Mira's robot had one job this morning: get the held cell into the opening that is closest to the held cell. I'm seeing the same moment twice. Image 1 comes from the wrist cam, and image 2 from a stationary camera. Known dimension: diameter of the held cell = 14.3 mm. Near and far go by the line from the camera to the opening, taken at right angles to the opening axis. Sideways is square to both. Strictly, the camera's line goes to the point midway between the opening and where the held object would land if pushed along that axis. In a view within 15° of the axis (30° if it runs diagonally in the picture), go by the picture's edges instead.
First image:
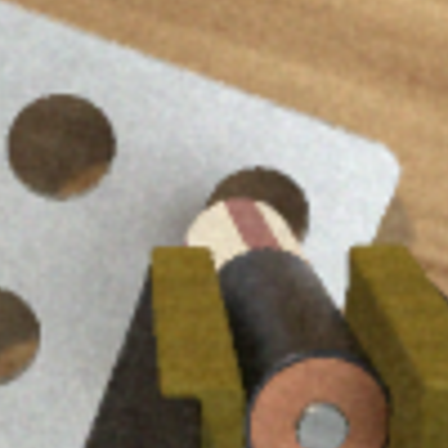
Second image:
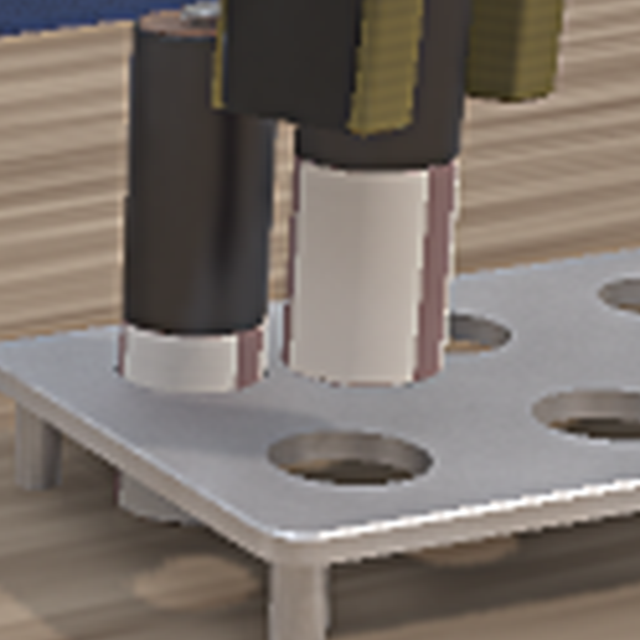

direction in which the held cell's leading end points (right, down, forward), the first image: [-0.07, -0.19, 0.98]
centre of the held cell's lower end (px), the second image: [362, 364]
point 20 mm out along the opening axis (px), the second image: [363, 249]
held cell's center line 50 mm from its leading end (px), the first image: [319, 424]
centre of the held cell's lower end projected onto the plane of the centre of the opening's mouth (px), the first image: [229, 232]
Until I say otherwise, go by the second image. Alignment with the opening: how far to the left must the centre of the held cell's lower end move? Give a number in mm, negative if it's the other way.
+1
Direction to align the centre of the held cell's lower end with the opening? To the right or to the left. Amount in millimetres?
left, 1 mm
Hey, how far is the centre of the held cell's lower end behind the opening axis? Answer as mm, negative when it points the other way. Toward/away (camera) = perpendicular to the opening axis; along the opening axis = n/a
+4
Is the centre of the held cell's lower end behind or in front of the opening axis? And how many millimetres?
behind, 4 mm
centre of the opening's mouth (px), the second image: [349, 457]
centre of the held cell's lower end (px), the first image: [238, 250]
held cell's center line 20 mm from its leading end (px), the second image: [376, 154]
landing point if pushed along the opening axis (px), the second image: [356, 442]
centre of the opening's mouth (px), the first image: [256, 218]
